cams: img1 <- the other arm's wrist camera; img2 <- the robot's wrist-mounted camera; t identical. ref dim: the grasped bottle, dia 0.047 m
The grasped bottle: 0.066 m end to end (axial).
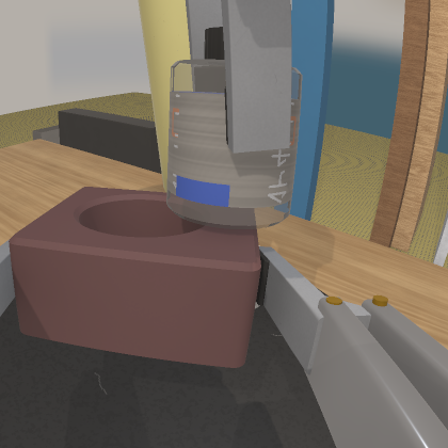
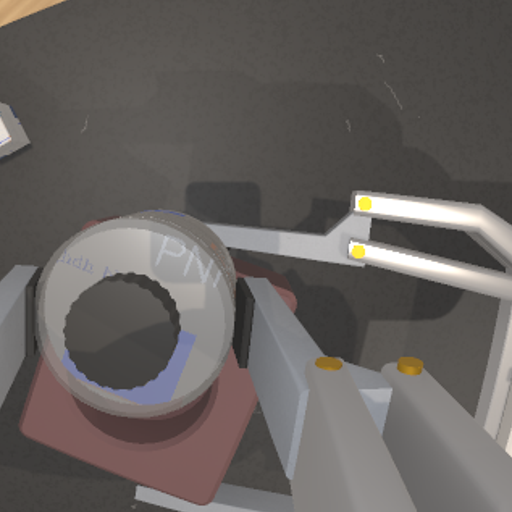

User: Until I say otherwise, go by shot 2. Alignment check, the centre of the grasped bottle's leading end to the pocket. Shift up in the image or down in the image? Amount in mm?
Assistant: 31.8 mm down
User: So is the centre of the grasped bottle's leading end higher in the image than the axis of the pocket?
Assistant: Yes
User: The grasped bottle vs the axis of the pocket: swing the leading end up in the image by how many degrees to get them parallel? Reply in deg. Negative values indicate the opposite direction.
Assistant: 0
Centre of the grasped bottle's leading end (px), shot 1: [228, 209]
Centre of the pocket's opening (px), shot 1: [142, 212]
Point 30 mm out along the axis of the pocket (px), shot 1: [143, 134]
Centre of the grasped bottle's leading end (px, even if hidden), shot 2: [160, 284]
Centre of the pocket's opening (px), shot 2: [137, 378]
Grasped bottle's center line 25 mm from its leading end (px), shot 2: [148, 299]
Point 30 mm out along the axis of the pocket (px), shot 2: [119, 410]
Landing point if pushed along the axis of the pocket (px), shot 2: [162, 283]
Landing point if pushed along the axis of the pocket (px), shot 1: [227, 217]
